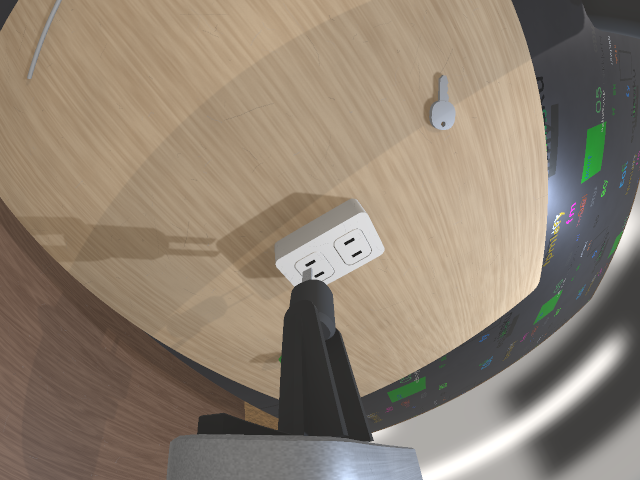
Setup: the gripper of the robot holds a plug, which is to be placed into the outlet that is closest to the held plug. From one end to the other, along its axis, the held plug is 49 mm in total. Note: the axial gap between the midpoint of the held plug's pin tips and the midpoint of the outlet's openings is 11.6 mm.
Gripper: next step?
Tilt the plug's rear end 9° right and 9° farther from the camera, pivoting on its tip. Move the plug 2.8 mm right and 3.8 mm farther from the camera. Then push it straight in.
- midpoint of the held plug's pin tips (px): [312, 277]
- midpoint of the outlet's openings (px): [314, 269]
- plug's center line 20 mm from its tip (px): [312, 296]
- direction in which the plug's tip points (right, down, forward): [0.00, -0.45, 0.89]
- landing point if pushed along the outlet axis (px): [309, 266]
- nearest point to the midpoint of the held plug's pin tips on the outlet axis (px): [317, 280]
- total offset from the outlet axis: 4.8 mm
